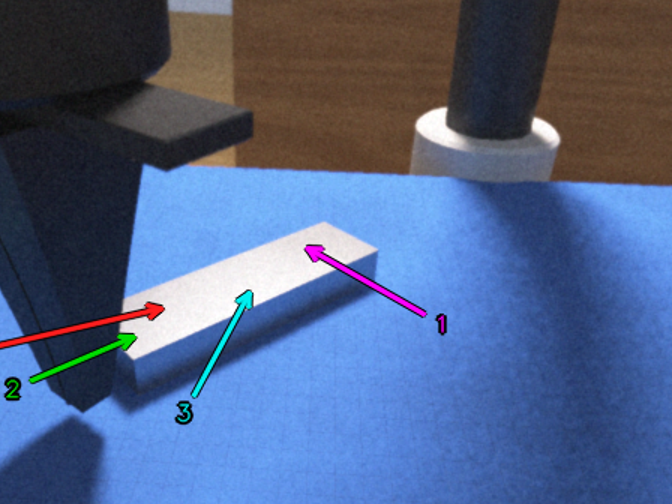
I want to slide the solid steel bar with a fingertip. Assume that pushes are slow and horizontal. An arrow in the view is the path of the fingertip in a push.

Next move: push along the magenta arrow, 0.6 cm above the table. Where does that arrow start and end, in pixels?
From [423, 314] to [308, 248]

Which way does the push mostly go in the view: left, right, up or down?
left

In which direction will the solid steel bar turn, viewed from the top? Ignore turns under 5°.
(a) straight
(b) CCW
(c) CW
b
